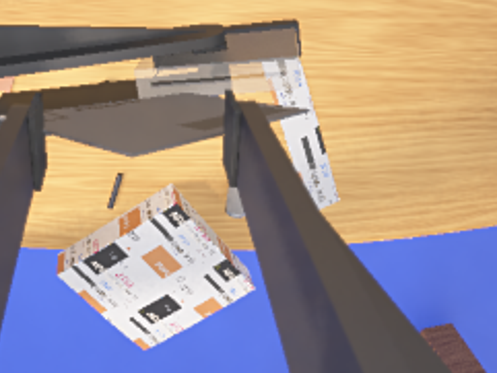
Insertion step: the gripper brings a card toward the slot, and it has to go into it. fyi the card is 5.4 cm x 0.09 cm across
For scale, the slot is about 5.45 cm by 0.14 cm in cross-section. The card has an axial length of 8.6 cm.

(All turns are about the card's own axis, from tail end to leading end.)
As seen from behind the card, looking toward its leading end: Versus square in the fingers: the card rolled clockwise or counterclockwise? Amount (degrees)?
4 degrees clockwise
